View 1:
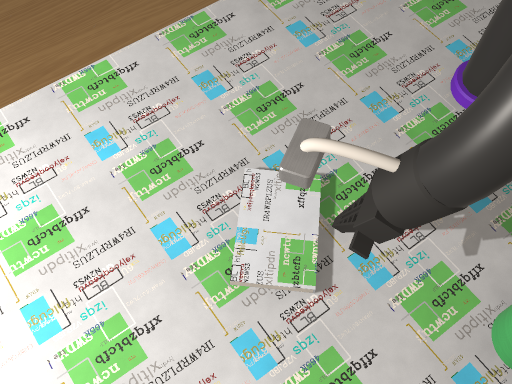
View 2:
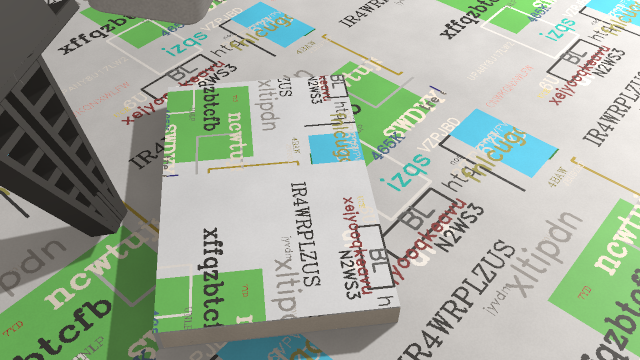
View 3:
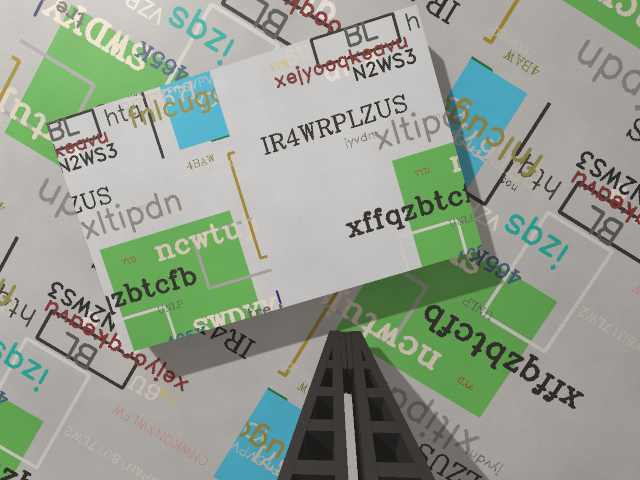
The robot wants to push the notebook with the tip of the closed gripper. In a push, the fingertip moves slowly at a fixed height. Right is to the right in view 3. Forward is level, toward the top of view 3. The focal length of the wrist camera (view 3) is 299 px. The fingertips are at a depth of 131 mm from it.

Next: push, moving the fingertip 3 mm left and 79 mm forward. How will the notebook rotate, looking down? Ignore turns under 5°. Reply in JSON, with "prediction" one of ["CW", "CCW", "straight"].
{"prediction": "CCW"}

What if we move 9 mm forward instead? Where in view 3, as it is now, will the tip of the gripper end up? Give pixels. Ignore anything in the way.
[344, 323]

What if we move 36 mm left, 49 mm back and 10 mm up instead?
[259, 468]
